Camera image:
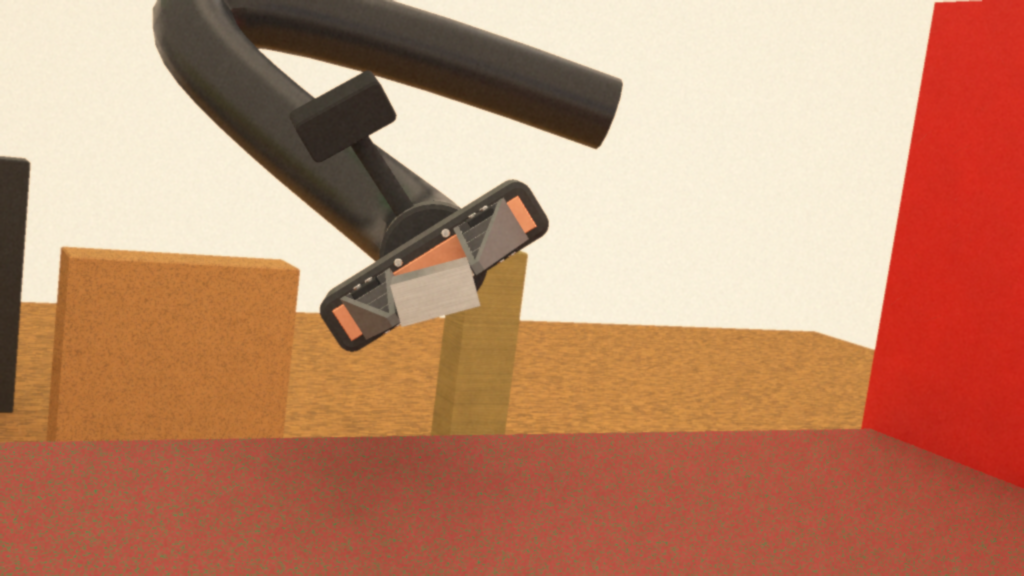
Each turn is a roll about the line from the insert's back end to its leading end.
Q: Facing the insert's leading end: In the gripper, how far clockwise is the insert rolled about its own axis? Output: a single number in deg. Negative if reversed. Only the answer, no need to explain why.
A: 17

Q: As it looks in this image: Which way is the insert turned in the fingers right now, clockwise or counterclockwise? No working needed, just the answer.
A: clockwise
